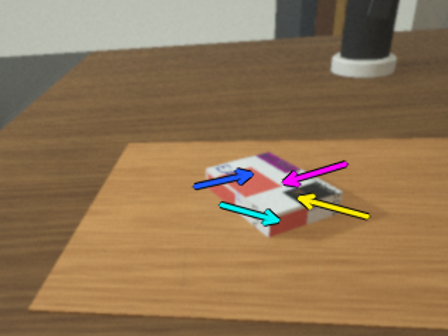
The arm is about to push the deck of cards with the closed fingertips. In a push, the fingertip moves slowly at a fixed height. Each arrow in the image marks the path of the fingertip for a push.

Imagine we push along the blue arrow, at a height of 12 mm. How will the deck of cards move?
It slides, and turns clockwise by about 30° (seen from above).
